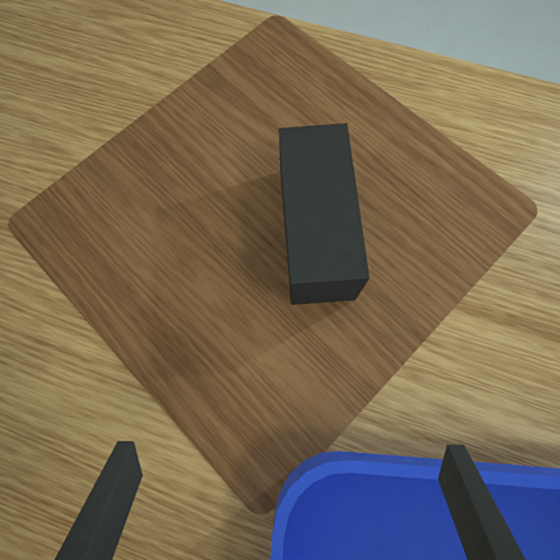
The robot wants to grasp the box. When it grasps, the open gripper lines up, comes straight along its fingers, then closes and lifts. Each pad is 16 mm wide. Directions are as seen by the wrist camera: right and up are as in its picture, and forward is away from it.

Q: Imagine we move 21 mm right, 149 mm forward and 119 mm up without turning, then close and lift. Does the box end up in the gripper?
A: No.
